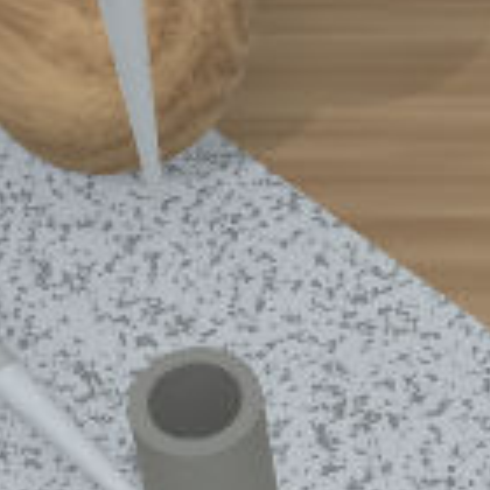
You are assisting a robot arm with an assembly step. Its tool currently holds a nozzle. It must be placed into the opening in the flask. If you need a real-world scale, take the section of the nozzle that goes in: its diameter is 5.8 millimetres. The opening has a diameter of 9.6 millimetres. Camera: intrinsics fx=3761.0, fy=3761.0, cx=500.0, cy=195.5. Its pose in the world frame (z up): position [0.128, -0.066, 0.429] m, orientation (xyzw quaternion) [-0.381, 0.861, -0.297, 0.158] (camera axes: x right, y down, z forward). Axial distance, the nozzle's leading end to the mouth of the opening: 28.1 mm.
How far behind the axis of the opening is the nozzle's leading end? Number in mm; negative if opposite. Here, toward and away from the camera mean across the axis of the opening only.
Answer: +2.8

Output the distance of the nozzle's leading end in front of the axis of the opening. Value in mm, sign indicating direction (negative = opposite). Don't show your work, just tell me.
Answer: -2.8

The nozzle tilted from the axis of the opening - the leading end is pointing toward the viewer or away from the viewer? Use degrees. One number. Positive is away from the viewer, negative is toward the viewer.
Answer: +1.2

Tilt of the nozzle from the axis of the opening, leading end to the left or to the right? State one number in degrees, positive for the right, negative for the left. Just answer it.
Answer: -0.1

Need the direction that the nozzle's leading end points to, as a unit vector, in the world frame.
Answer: [0.02, -0.01, -1.00]

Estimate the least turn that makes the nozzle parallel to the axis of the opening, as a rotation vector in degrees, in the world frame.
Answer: [1, 1, 0]

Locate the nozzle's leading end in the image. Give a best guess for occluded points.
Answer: [157, 201]

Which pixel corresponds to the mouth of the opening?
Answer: [194, 400]

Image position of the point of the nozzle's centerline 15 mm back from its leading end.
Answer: [139, 100]

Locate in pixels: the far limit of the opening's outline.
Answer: [187, 363]

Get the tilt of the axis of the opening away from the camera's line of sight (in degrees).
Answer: 36.8°

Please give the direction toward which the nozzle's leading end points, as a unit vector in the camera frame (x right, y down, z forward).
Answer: [0.04, 0.62, 0.79]

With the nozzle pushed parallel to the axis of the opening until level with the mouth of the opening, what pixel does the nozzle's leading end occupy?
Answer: [190, 379]

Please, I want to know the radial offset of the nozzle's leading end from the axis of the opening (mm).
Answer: 2.8 mm
